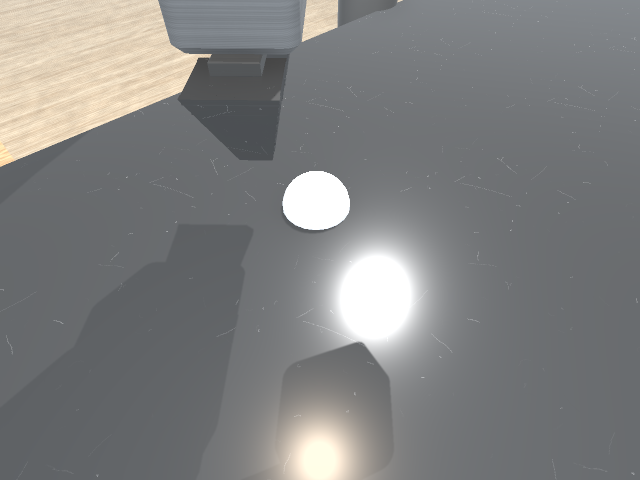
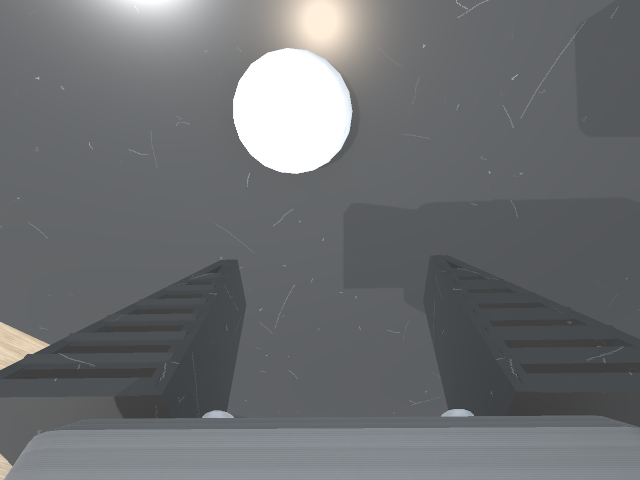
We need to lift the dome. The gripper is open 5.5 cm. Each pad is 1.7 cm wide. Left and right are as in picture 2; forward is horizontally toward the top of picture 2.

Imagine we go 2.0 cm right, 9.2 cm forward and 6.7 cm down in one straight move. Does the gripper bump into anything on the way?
No.
